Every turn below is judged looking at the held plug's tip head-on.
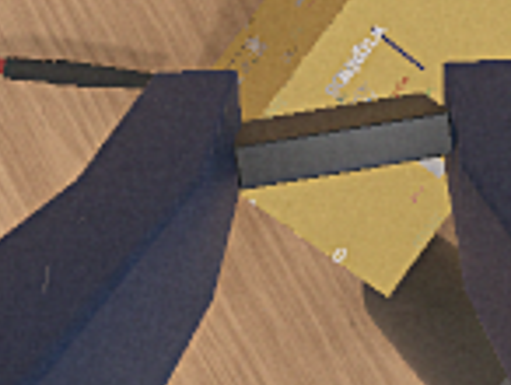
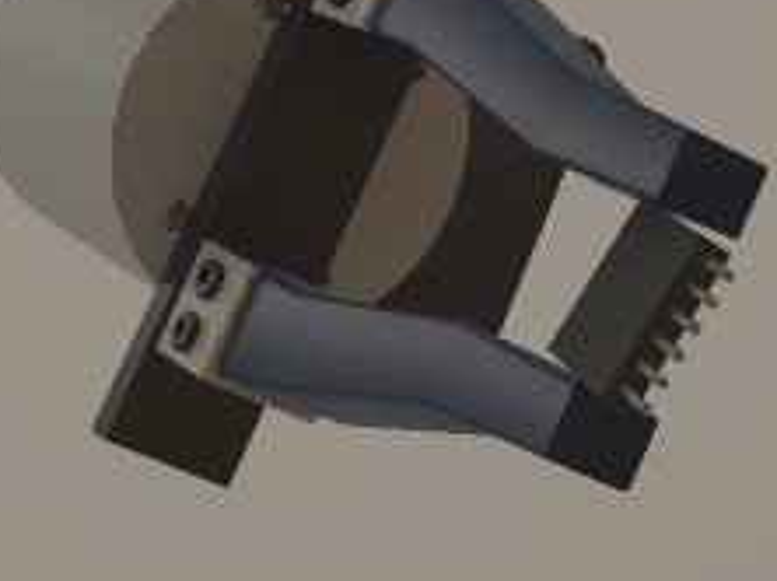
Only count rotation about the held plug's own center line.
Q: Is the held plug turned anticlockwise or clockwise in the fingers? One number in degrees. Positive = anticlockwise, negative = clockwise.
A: -7
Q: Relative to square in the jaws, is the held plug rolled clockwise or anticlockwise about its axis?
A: clockwise
